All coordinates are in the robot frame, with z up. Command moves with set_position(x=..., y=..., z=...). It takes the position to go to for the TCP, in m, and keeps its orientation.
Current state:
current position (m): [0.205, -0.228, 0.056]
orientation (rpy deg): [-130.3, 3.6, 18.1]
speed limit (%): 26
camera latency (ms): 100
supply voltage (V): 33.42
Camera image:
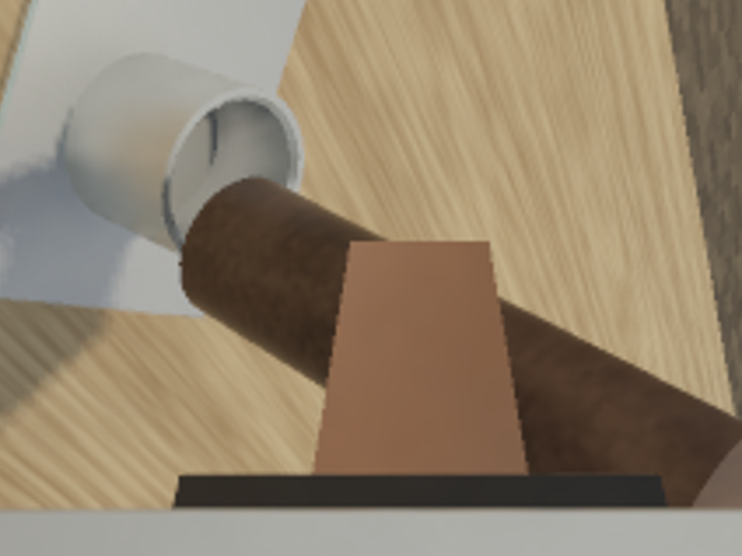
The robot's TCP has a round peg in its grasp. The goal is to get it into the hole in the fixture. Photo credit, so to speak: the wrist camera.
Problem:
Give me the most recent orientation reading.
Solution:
[-130.3, 3.6, 18.1]
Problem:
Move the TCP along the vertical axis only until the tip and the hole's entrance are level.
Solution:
set_position(x=0.205, y=-0.228, z=0.046)
